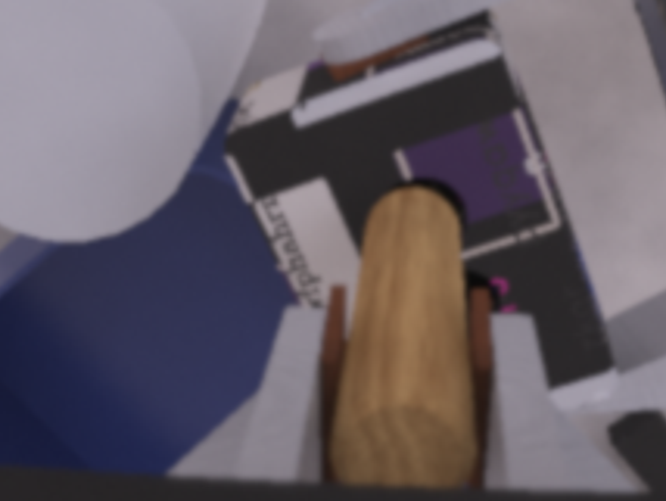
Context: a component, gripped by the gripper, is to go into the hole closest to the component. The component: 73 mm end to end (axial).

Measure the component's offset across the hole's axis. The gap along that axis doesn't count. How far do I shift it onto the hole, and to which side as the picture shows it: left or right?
1.5 mm to the right
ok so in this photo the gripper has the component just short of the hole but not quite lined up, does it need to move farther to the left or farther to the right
farther to the right
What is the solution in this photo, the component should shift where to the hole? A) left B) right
B
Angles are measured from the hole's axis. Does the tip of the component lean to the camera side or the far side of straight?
It leans to the far side, by 8°.
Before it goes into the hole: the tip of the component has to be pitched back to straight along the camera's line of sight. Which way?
Toward the lens
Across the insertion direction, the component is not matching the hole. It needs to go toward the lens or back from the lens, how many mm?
Back from the lens, 2.5 mm.
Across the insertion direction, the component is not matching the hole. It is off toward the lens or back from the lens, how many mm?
Toward the lens, 2.5 mm.
